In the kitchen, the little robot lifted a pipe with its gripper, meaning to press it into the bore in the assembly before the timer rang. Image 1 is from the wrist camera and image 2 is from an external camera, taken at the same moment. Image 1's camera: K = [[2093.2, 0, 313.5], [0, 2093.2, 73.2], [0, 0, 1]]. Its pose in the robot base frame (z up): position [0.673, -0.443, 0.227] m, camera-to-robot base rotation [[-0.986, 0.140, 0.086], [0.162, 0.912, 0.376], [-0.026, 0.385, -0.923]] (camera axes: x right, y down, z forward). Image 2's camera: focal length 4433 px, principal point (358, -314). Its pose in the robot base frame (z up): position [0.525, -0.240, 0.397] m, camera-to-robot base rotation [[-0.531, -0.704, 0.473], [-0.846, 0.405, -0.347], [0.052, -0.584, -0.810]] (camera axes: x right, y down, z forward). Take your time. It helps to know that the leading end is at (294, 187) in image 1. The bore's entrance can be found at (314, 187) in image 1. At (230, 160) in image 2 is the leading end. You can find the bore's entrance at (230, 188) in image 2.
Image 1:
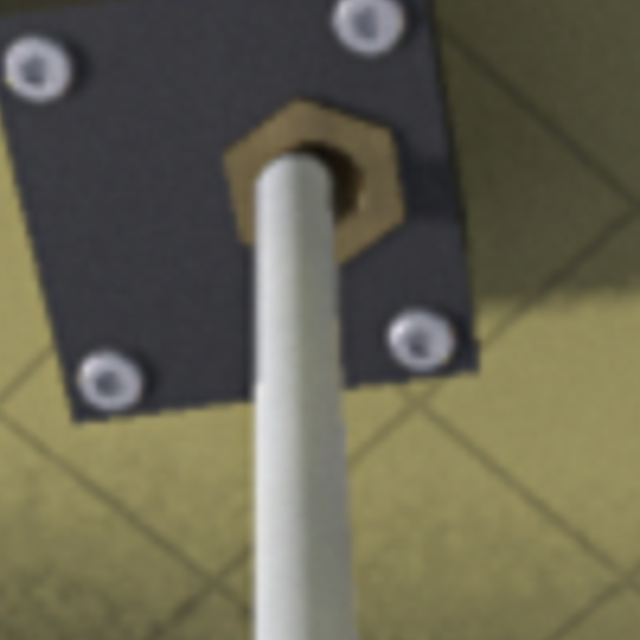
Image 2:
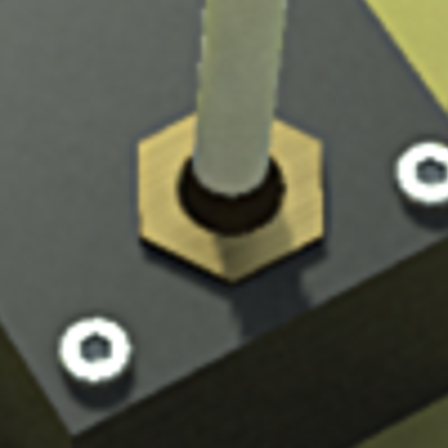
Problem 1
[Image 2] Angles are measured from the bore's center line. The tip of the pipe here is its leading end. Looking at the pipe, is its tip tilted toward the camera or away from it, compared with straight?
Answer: away
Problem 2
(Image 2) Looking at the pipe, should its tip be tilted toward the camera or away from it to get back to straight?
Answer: toward
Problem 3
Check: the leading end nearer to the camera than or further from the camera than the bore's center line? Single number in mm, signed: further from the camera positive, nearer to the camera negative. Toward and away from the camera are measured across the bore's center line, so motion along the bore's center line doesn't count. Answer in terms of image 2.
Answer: +2.0
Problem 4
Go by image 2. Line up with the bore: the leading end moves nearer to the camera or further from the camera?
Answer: nearer
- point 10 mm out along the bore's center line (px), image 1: (311, 232)
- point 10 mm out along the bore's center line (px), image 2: (233, 133)
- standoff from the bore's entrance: 1.6 mm
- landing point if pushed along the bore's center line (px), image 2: (229, 168)
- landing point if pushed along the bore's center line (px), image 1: (295, 180)
